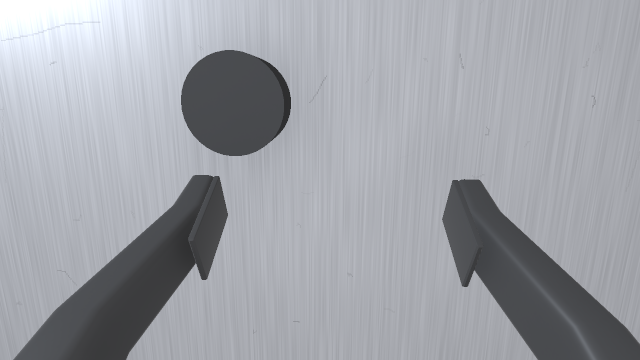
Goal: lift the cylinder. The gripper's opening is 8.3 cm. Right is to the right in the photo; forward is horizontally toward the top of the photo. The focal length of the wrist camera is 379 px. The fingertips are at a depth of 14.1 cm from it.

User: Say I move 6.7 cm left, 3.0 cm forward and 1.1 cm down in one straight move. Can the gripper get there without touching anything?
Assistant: No.
